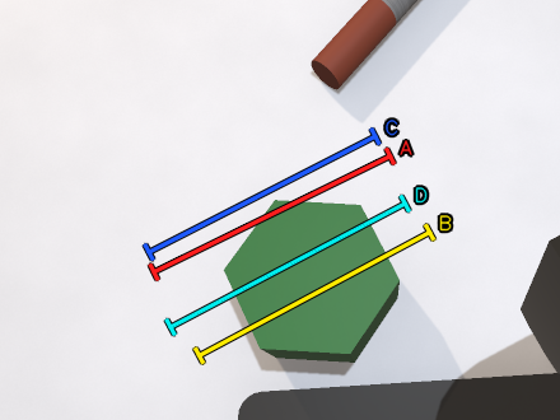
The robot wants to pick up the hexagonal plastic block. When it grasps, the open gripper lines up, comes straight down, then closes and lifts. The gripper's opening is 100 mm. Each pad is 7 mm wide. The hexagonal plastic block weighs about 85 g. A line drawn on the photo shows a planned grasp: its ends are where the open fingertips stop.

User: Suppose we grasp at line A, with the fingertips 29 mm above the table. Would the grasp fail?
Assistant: Yes
